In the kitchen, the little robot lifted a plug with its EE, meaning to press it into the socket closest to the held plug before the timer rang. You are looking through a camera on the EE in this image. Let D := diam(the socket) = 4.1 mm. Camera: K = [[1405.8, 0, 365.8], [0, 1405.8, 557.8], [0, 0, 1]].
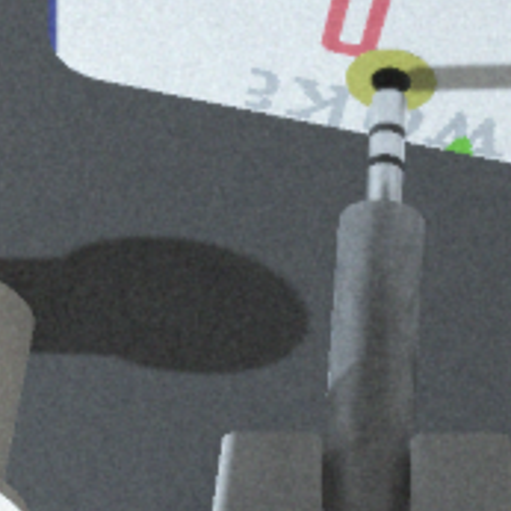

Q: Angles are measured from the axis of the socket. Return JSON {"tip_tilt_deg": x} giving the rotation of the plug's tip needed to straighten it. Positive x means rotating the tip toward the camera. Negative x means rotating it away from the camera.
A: {"tip_tilt_deg": -5}
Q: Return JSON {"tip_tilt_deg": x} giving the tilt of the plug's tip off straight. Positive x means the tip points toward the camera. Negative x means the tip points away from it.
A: {"tip_tilt_deg": 5}
